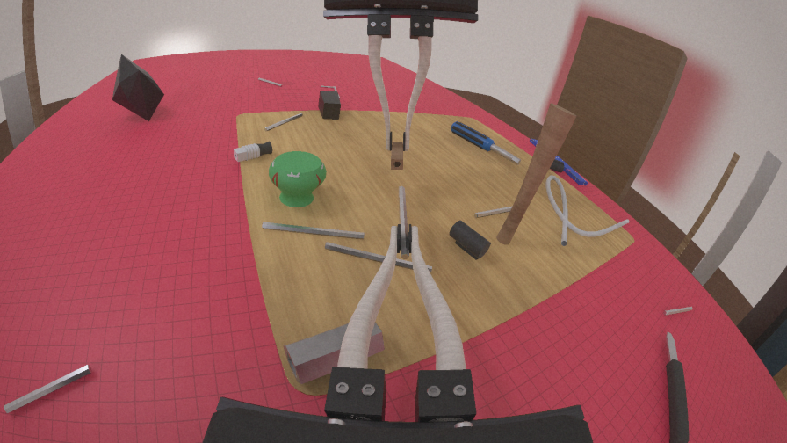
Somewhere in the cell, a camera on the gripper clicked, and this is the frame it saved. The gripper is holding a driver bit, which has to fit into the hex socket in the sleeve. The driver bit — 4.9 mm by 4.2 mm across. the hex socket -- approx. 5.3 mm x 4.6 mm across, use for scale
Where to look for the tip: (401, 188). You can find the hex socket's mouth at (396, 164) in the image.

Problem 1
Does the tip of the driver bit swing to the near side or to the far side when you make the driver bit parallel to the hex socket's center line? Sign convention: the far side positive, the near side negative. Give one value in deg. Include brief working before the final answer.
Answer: If it were straight, the driver bit would be seen about 28° from end-on
It's seen about 30° from end-on
Its tail end leans 30 - 28 = 2° to the far side, so its tip points to the near side
=> +2

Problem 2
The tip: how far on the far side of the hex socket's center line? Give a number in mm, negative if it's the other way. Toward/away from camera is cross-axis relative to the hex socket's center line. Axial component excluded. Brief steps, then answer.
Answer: Tip at (401, 188), hex socket at (396, 164)
Gap along the axis ≈ 20.1 mm
Pushed straight in, it lands at (401, 176)
Its miss has a component of 11.8 px to the far side
Scale that way ≈ 1.2 px/mm
Offset = 11.8 / 1.2 = 9.8 mm
=> +9.8

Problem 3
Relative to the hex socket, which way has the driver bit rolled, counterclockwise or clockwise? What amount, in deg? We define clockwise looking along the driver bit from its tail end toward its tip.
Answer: Hard to tell from this view: probably between 15° clockwise and 25° counterclockwise. I'd look again from closer, or from another side.

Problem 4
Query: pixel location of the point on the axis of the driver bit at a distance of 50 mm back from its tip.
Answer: (403, 232)

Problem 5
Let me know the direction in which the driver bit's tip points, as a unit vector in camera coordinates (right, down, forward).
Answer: [-0.01, -0.59, 0.81]

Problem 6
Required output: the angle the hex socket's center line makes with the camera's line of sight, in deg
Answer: 23°

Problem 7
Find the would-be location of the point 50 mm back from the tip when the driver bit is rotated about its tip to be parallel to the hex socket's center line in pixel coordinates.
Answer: (401, 229)
